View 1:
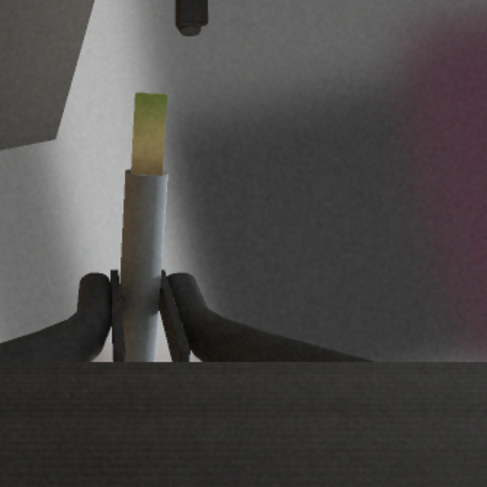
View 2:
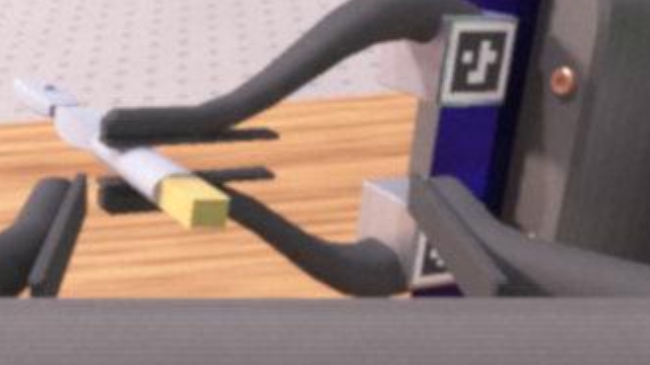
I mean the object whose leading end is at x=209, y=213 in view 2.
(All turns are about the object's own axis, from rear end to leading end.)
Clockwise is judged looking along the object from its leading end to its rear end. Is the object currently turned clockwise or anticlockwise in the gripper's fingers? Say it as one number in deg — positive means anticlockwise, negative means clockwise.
-4
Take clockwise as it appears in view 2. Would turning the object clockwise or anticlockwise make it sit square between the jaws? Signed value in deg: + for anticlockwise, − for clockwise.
4
